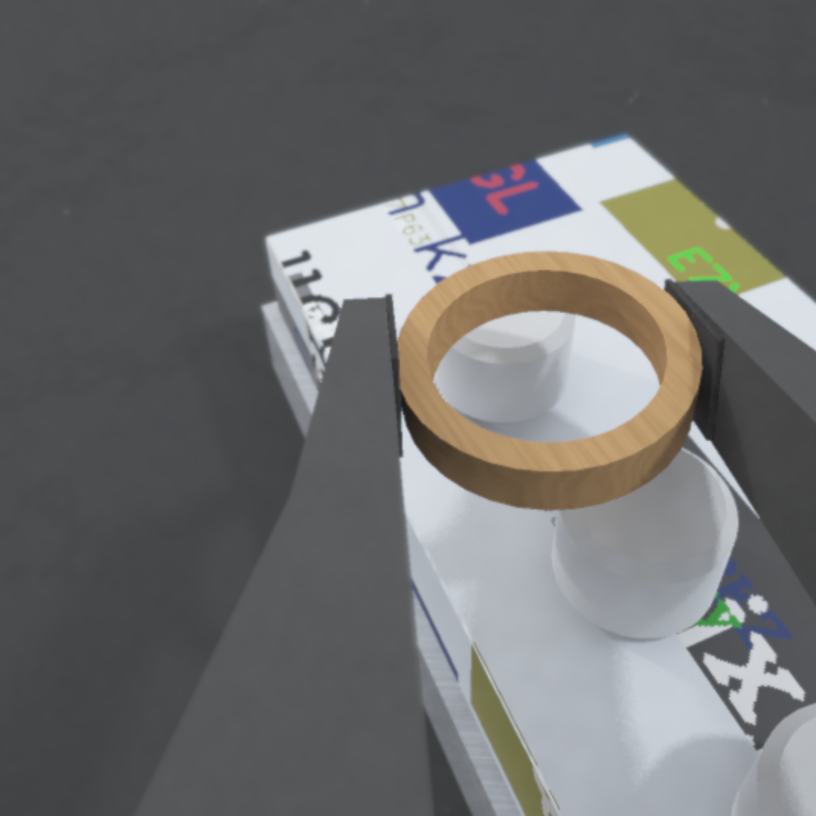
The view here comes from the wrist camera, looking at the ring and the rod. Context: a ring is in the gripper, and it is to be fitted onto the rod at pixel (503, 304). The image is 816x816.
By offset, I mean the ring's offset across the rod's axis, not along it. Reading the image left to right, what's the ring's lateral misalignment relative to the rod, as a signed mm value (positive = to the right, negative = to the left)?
+7.4 mm
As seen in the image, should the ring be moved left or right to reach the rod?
Left
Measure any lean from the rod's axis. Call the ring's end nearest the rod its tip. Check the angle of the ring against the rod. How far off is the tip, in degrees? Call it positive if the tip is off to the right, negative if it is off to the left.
+3.2°
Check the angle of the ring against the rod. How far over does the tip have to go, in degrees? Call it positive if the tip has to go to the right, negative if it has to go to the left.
-3.2°
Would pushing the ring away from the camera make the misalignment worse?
No
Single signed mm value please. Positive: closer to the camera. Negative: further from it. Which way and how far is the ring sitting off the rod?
30.3
